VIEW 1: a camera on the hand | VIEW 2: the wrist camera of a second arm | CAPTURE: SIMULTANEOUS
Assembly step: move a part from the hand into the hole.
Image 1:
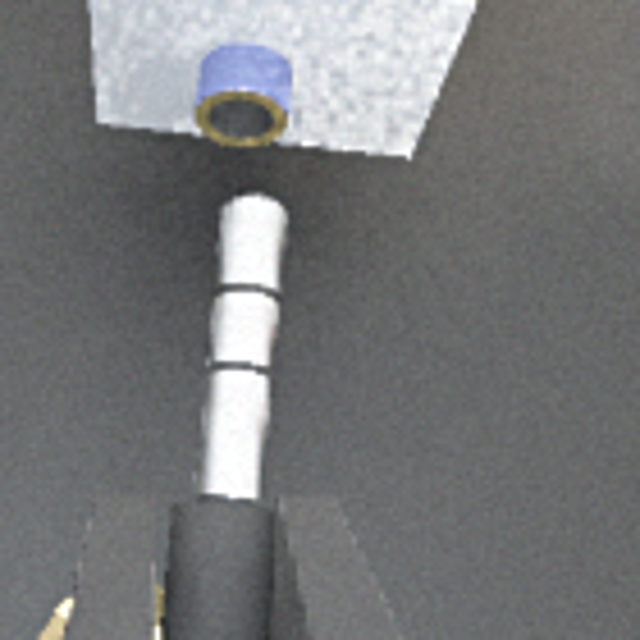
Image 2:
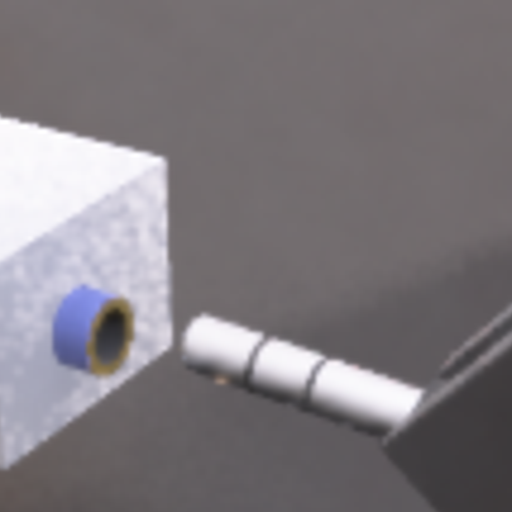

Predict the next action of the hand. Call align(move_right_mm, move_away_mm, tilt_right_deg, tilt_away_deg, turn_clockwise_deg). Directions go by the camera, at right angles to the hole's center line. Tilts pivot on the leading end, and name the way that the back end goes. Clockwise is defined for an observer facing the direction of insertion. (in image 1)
align(-2.3, 1.0, -1, -3, 0)
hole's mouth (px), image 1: (240, 119)
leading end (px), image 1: (255, 205)
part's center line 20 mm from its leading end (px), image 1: (235, 407)
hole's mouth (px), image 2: (110, 337)
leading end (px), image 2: (191, 340)
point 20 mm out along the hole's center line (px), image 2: (258, 382)
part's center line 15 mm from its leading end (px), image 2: (305, 381)
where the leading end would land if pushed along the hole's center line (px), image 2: (121, 320)
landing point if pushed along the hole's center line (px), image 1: (265, 114)
